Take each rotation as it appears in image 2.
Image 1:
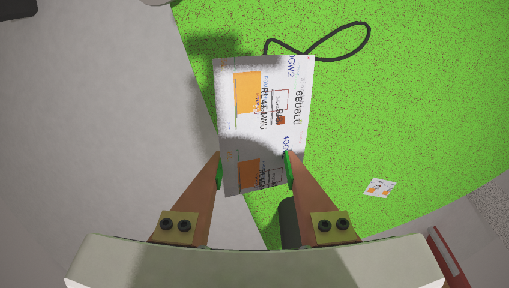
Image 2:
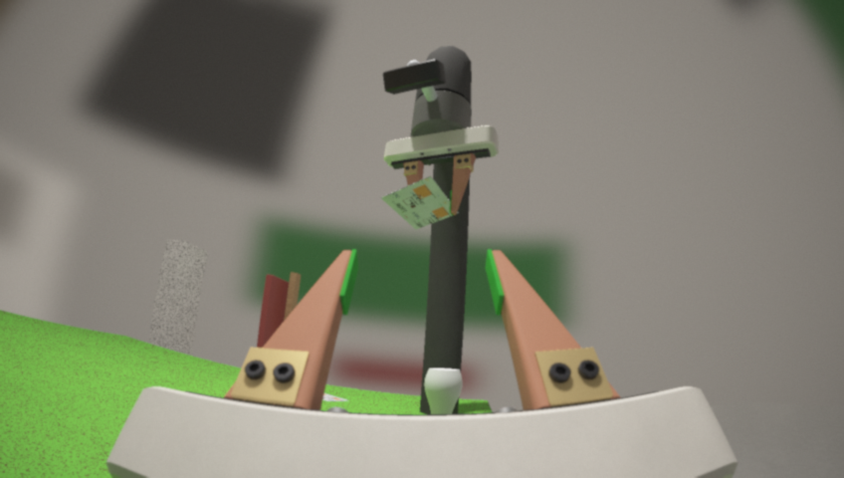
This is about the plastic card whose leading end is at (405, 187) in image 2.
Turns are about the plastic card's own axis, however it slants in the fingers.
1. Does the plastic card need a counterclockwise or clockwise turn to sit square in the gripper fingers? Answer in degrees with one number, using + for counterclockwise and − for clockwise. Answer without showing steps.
-18.7
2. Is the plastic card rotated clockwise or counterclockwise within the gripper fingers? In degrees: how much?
counterclockwise, 18.7 degrees
